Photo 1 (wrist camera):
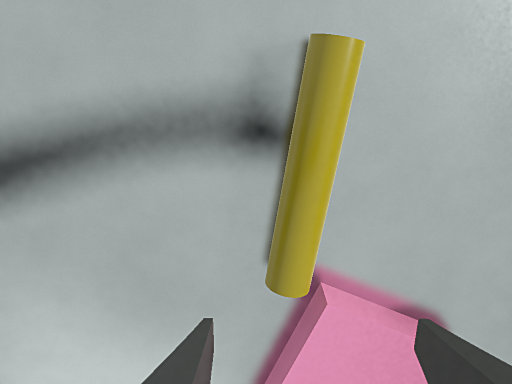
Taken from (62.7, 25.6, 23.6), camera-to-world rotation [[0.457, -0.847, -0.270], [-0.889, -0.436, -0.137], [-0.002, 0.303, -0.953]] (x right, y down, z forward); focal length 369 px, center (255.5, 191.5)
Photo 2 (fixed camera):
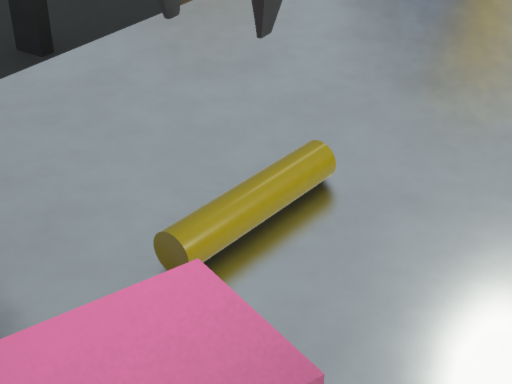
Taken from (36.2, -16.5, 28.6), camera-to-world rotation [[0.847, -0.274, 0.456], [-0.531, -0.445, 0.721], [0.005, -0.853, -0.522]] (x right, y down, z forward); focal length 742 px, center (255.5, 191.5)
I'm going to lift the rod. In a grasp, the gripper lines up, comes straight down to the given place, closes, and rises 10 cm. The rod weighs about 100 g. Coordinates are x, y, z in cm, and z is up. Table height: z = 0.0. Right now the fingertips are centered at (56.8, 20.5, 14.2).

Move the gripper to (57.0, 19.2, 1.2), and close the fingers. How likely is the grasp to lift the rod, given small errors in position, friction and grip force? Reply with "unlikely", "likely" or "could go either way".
likely
